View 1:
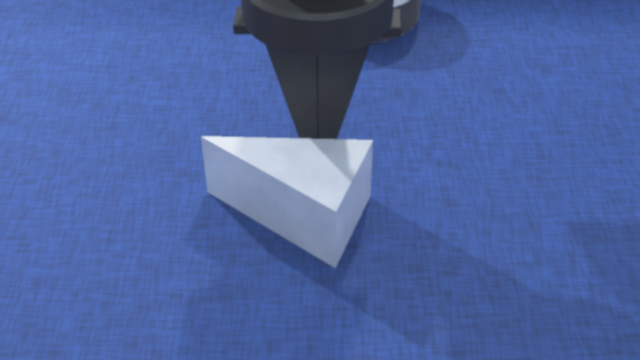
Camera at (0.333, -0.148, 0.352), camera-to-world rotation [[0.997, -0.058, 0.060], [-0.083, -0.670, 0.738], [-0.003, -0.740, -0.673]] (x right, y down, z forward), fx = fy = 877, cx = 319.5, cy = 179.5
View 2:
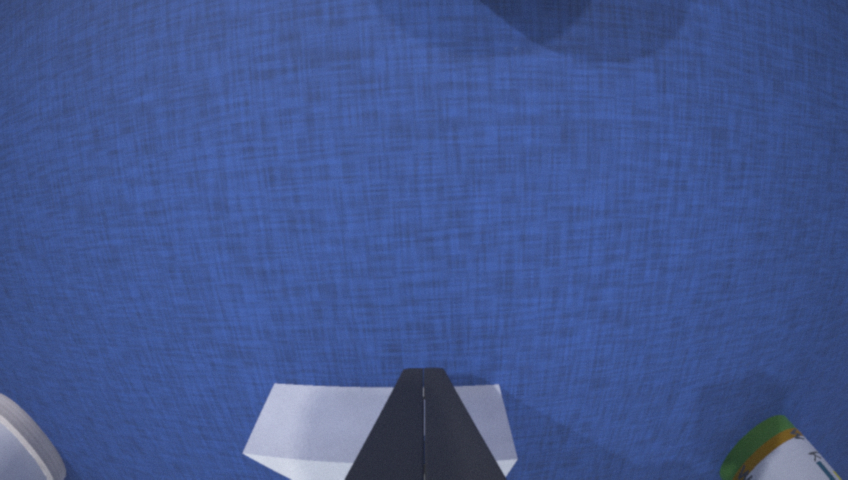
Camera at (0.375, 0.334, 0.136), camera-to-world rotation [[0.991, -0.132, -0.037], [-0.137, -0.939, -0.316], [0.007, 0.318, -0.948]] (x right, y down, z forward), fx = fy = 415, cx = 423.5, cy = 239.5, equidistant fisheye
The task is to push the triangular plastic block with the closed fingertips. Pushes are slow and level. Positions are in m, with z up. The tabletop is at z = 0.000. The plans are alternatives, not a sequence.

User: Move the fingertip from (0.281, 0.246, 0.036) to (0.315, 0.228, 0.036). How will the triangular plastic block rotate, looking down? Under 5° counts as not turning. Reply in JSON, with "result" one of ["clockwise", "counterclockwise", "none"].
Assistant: {"result": "counterclockwise"}

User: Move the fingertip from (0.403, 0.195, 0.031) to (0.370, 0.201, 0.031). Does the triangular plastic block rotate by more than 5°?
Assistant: No.

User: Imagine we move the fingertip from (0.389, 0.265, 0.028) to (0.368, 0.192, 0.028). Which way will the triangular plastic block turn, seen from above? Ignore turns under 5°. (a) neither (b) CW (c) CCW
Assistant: b

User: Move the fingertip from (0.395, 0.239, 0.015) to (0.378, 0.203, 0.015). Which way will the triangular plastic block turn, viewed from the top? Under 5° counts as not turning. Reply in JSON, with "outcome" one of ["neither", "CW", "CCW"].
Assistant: {"outcome": "CW"}

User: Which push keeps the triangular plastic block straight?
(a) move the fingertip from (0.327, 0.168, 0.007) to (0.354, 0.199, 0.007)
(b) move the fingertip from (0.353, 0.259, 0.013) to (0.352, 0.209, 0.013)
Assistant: (b)

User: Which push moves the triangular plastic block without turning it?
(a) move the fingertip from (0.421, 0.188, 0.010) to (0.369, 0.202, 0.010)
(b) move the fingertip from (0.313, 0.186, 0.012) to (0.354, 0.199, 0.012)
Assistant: (a)
